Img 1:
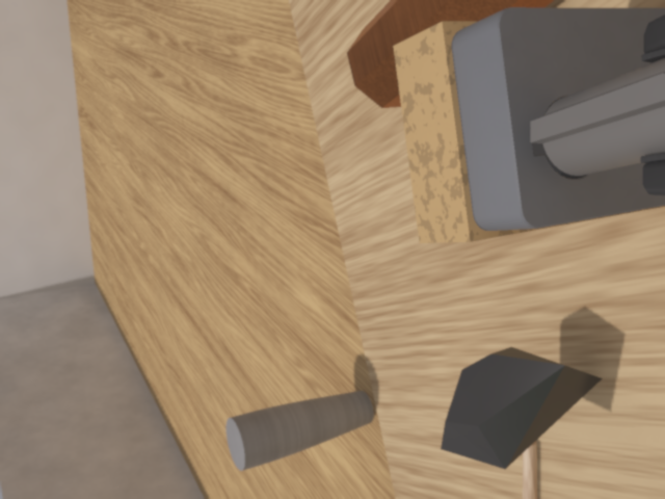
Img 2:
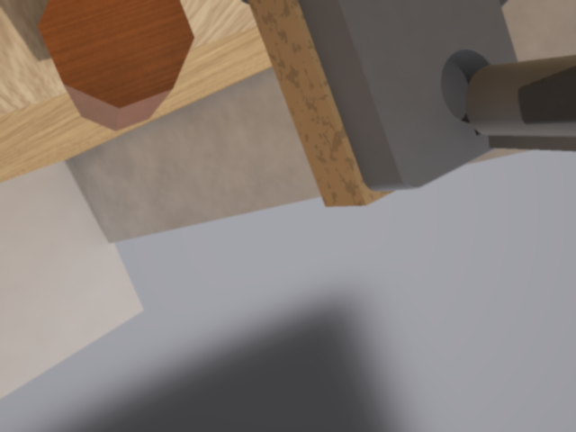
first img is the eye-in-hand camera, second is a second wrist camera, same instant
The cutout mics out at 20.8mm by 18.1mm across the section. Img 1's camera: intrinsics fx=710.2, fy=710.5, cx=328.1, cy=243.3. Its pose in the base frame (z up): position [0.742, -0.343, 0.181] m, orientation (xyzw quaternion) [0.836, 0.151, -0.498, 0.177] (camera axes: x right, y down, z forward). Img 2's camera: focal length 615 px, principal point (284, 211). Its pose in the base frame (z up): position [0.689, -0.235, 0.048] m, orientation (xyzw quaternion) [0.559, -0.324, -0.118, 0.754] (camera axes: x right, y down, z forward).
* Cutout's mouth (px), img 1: (573, 137)
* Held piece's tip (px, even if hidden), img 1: (572, 136)
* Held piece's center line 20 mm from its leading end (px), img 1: (643, 115)
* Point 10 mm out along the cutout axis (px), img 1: (609, 130)
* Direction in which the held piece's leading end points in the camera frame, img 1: [-0.33, 0.05, 0.94]
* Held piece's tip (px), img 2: (489, 100)
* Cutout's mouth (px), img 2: (470, 85)
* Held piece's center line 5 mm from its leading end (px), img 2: (504, 100)
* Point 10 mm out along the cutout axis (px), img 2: (500, 77)
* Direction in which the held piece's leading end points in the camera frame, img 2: [-0.43, -0.12, 0.89]
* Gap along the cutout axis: 4.3 mm
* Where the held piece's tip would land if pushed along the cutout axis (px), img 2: (476, 103)
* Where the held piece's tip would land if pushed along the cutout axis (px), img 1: (557, 139)

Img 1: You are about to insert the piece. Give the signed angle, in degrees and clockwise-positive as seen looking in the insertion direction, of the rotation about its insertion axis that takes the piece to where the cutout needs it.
-10°

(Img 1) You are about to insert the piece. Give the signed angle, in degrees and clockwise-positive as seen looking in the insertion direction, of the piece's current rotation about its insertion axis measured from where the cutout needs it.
+10°

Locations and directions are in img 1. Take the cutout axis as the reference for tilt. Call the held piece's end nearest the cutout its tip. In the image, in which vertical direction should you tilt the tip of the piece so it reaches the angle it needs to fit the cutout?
Up

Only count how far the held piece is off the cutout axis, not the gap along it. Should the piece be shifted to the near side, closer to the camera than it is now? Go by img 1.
No

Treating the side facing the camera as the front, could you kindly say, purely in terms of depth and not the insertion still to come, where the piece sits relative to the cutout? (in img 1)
In front of it

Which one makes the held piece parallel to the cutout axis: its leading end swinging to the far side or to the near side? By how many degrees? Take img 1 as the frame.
Near side, 7°

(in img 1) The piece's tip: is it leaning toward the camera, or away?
away
